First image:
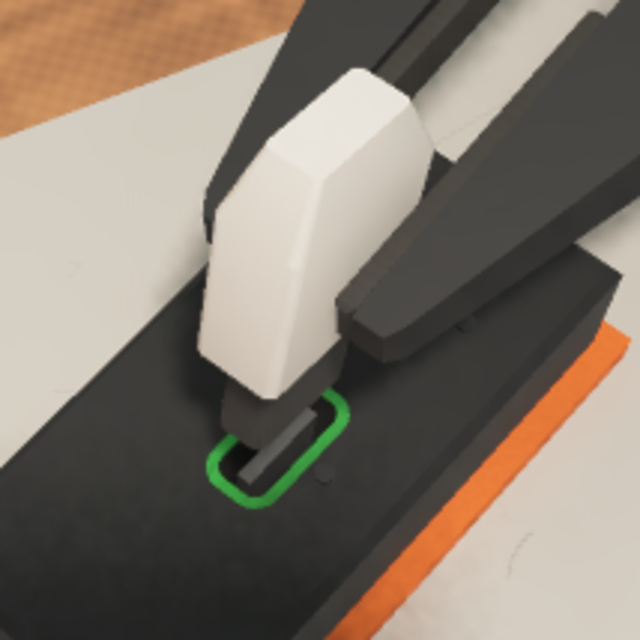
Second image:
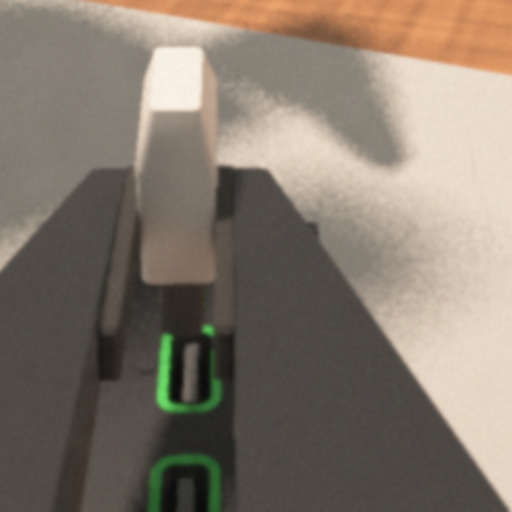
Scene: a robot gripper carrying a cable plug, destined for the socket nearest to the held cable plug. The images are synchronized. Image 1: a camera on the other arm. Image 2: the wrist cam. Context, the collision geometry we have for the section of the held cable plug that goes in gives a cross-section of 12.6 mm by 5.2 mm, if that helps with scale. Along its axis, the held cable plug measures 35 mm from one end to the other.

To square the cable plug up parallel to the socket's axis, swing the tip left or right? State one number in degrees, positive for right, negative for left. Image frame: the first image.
3
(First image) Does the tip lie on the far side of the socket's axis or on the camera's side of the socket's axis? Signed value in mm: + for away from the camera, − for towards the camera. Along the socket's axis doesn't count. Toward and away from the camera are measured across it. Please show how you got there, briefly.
The first image: tip at (280, 397), socket at (278, 440)
The second image: tip at (184, 298), socket at (190, 367)
Let g be the gap along the axis, d the offset away from the first image's camera, and s the offset to the right in the first image
s ≈ -0.3 mm
In the first image it looks 3.8 mm out along the axis: 0.46 g + 0.89 d = 3.8
In the second image it looks 8.4 mm out along the axis: 0.73 g - 0.6 d - 0.33 s = 8.4
Solving: g = 10.4 mm, d = -1.1 mm
Final answer: -1.1
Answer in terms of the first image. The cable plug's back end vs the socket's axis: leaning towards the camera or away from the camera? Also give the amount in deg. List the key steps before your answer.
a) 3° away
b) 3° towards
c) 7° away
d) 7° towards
If it were straight, the cable plug would be seen about 29° from end-on
It's seen about 36° from end-on
Its back end leans 36 - 29 = 7° away from the camera, so its tip points towards the camera
Final answer: c
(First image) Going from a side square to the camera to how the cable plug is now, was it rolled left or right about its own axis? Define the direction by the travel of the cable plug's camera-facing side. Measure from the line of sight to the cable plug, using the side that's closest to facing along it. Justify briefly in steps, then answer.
Across its tip, its midline runs from (258, 381) to (302, 413)
Square to the camera, that would run from (252, 392) to (308, 403)
So it's rolled about 29° left
Final answer: left
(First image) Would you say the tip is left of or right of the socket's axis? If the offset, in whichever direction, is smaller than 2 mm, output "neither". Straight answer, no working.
neither
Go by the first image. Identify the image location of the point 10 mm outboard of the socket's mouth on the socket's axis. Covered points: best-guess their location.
(284, 389)
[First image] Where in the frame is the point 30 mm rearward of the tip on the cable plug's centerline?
(329, 166)
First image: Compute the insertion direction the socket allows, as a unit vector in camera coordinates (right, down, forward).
[0.04, 0.40, 0.92]
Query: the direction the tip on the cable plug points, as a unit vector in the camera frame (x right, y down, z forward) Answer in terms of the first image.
[-0.03, 0.50, 0.86]
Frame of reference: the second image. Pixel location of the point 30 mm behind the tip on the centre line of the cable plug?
(177, 110)
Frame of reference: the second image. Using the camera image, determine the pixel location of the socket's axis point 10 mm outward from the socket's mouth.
(186, 306)
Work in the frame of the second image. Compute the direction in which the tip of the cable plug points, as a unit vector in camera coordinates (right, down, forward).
[-0.01, 0.83, 0.55]
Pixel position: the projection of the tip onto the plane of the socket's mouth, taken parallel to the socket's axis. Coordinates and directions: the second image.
(188, 361)
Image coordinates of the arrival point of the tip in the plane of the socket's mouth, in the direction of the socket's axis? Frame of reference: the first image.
(273, 450)
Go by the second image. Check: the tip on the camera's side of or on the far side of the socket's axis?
far side
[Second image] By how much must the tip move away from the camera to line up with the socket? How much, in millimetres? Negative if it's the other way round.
-1.1
